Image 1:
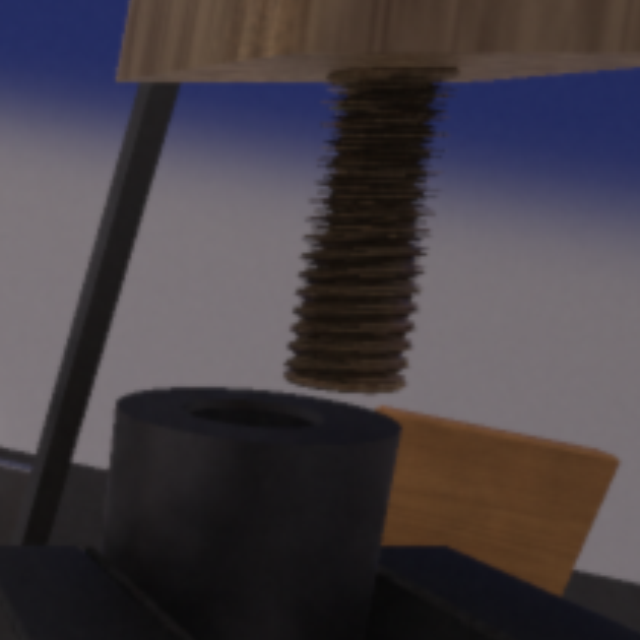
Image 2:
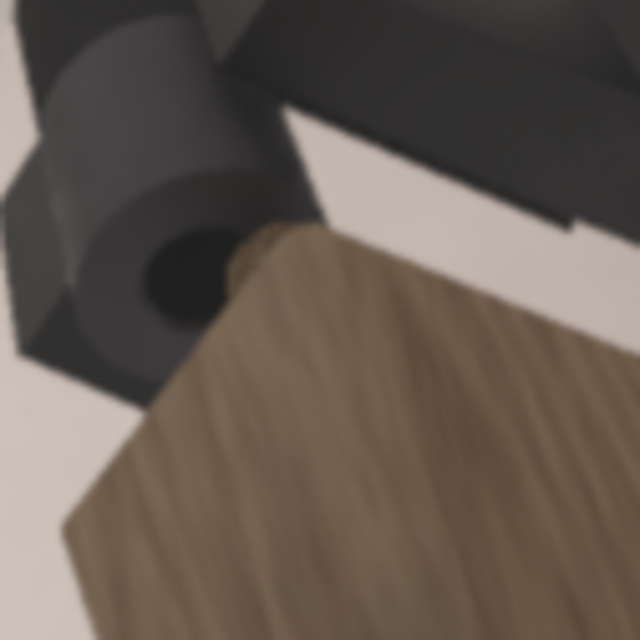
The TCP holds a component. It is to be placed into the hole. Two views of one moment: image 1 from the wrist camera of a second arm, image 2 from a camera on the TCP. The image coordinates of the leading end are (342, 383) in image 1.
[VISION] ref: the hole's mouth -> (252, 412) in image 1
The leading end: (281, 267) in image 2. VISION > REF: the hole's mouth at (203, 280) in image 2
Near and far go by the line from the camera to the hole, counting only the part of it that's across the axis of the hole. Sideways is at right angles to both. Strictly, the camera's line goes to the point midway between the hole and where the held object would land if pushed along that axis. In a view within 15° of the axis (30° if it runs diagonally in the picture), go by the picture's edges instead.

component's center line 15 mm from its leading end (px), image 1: (377, 167)
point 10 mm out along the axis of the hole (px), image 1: (271, 278)
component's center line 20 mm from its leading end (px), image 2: (343, 446)
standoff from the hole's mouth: 2.8 mm
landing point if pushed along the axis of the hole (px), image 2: (273, 244)
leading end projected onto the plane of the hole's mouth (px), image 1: (335, 421)

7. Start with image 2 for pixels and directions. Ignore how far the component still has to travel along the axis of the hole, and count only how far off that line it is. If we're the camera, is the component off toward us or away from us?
toward us

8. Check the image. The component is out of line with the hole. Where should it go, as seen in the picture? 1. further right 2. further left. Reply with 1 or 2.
2
